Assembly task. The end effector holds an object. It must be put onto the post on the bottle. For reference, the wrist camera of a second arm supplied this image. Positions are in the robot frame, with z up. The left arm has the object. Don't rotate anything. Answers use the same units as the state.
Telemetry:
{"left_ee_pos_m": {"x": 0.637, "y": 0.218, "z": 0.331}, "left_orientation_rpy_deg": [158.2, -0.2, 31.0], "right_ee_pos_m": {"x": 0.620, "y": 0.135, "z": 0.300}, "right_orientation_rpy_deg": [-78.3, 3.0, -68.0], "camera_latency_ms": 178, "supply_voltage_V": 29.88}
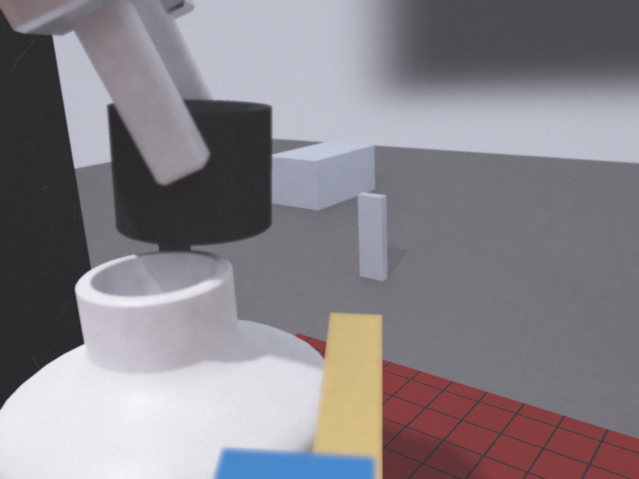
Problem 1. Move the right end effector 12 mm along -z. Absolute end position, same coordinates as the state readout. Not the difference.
{"x": 0.620, "y": 0.135, "z": 0.288}
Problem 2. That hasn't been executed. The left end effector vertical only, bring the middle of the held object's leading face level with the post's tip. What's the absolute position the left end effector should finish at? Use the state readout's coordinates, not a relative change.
{"x": 0.637, "y": 0.218, "z": 0.326}
